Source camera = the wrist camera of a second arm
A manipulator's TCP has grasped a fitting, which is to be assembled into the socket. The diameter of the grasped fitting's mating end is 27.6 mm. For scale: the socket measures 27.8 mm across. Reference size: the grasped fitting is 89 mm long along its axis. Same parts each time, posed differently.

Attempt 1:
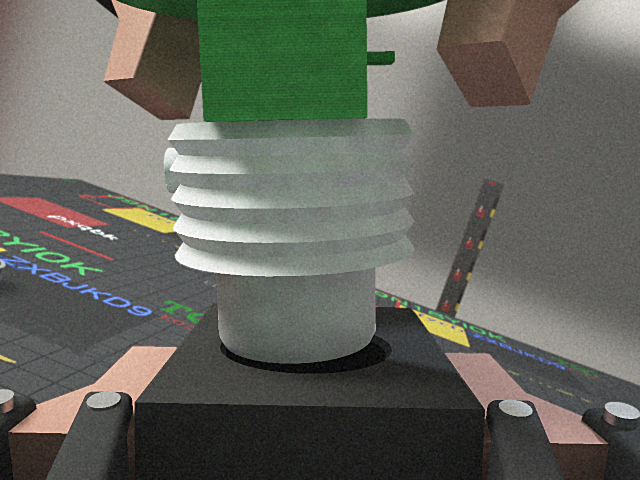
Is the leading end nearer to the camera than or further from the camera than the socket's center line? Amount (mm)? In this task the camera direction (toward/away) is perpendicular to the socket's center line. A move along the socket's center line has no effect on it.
1.9 mm further
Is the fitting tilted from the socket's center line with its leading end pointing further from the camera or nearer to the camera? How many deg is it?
4° further
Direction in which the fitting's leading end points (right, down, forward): [0.02, 0.98, 0.17]

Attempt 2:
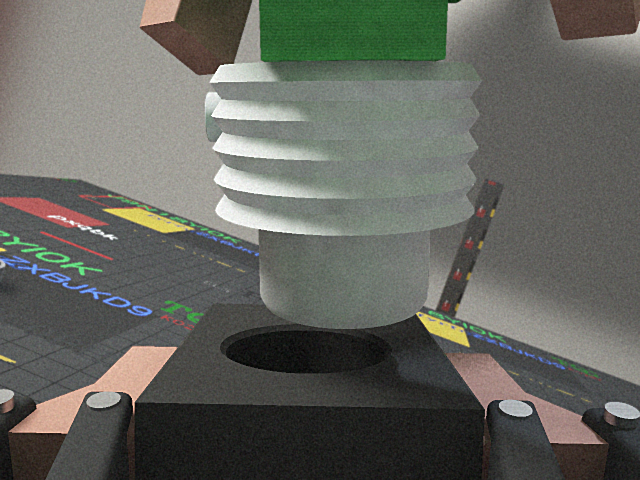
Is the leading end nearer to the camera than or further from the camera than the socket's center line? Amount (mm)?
3.9 mm nearer
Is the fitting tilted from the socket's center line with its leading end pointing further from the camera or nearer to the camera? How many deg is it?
8° further
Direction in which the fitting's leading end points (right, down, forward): [0.01, 0.97, 0.24]

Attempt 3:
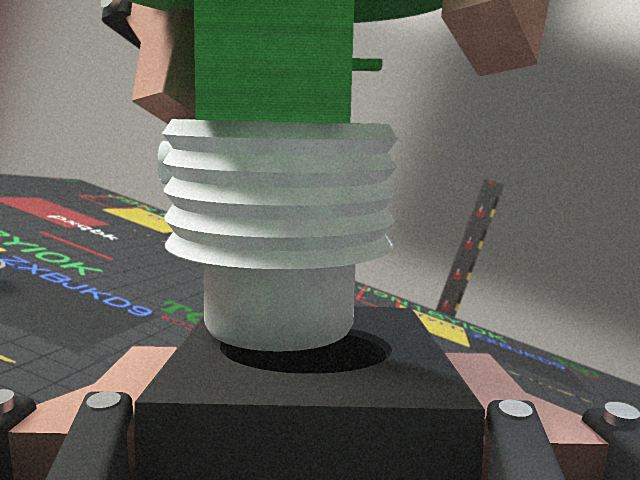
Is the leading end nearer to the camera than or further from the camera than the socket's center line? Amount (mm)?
7.5 mm further
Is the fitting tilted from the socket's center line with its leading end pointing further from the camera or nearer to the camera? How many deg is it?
5° further
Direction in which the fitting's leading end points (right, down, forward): [-0.02, 0.98, 0.19]
